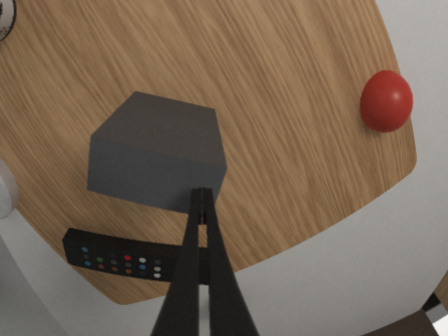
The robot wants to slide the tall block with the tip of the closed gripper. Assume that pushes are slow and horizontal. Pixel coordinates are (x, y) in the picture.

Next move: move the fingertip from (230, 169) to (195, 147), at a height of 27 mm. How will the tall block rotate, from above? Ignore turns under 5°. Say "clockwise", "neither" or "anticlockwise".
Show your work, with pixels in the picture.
In the picture, it goes mostly left.
The center of mass is at (164, 141). Projected to the push's height, it's at (167, 129).
The push's line passes through the center of mass.
Pushing left, through the center of mass, slides it with almost no turn.
Answer: neither
